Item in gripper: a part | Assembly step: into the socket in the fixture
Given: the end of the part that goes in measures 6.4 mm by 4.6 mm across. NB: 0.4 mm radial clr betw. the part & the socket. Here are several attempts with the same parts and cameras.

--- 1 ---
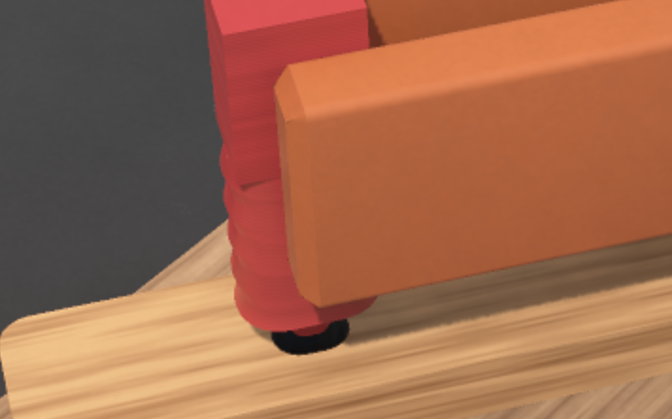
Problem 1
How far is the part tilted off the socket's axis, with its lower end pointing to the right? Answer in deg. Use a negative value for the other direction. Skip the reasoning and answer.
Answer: 0
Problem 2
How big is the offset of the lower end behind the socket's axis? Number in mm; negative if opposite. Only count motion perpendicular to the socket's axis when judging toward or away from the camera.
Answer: 0.0
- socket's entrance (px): (310, 331)
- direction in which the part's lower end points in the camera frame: [0.03, 0.75, 0.66]

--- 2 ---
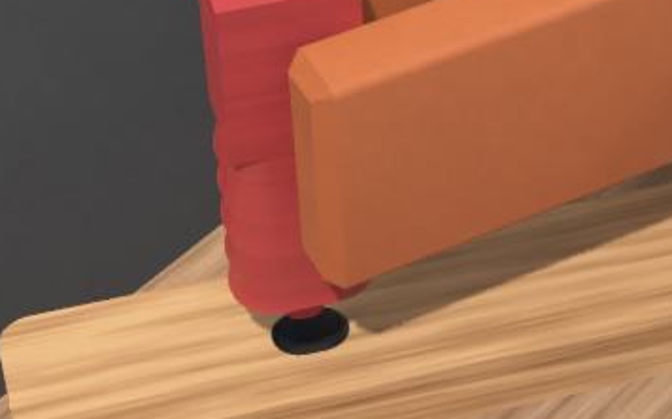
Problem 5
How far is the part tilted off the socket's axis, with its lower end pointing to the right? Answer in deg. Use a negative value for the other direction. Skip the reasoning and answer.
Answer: 0
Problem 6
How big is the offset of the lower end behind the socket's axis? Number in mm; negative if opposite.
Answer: 0.1
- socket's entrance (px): (310, 331)
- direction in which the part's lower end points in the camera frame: [0.03, 0.76, 0.65]

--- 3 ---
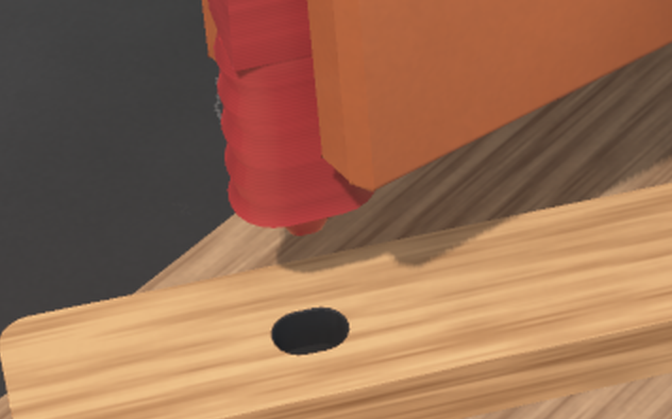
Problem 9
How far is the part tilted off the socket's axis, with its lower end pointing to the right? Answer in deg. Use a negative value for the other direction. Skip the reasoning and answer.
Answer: 0
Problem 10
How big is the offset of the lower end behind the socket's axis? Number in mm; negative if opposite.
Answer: 2.8
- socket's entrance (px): (310, 331)
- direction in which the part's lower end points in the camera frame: [0.03, 0.76, 0.64]

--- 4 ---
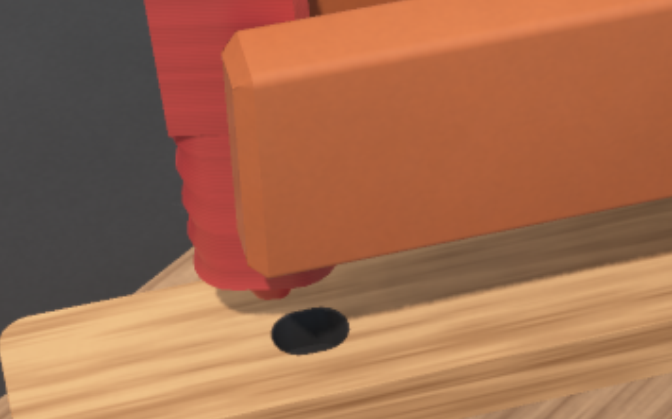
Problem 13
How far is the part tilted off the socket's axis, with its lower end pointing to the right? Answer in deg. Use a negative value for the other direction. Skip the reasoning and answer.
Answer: 2
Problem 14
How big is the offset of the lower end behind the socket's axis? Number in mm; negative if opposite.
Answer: 1.3
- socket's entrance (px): (310, 331)
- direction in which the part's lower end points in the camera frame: [0.07, 0.75, 0.65]

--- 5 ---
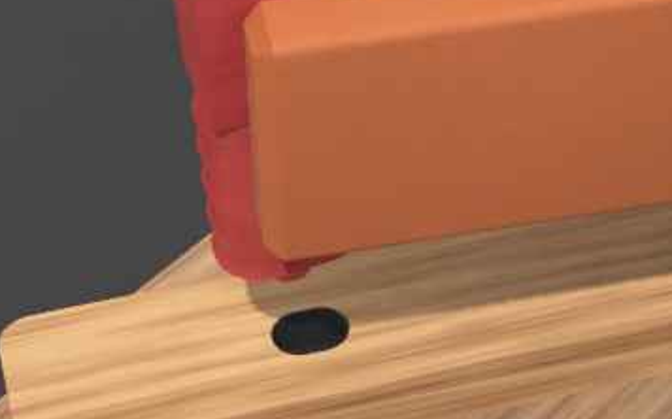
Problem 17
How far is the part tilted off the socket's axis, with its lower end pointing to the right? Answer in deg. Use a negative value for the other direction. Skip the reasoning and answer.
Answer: 1
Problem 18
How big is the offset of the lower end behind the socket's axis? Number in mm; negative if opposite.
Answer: -2.3
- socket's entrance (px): (310, 331)
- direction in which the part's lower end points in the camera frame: [0.05, 0.73, 0.68]

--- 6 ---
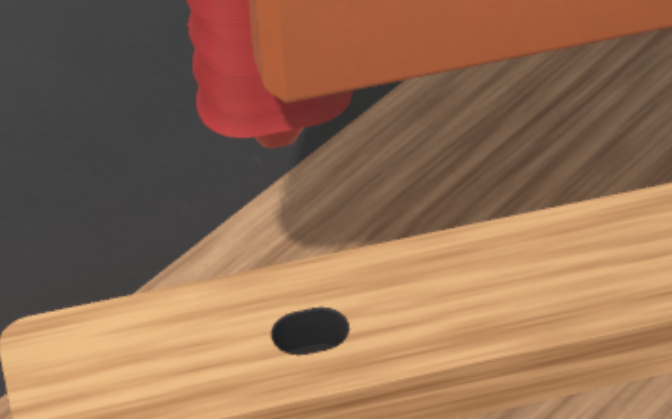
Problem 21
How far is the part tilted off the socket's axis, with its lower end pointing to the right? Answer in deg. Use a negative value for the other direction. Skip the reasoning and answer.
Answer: 0
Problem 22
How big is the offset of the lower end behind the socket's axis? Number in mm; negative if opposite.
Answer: 0.2
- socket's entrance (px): (310, 331)
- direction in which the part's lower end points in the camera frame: [0.03, 0.75, 0.66]
